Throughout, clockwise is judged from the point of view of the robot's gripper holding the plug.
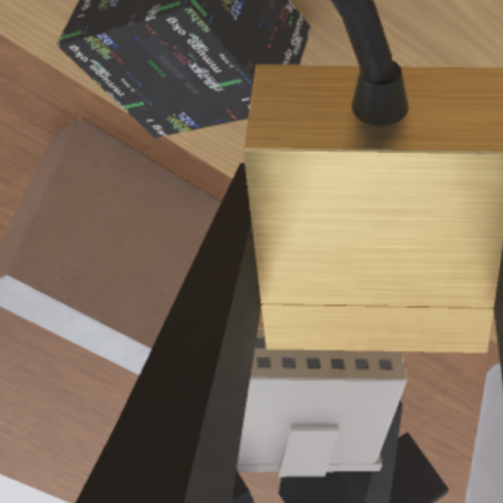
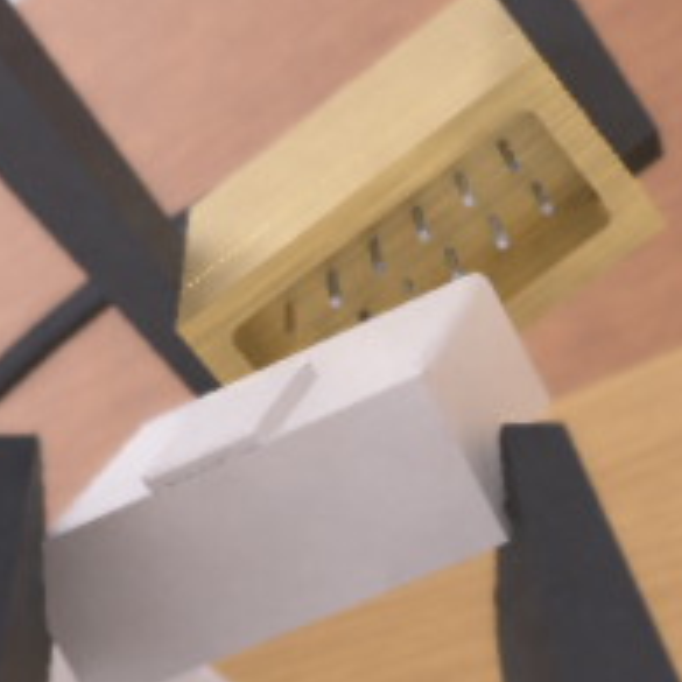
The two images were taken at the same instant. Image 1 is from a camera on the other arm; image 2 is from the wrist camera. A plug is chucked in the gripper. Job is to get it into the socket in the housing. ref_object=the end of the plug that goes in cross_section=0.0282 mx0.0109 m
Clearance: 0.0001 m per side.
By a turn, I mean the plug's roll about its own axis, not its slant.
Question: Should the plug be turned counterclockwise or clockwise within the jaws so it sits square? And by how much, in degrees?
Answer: clockwise, 28°
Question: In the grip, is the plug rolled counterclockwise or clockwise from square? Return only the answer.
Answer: counterclockwise
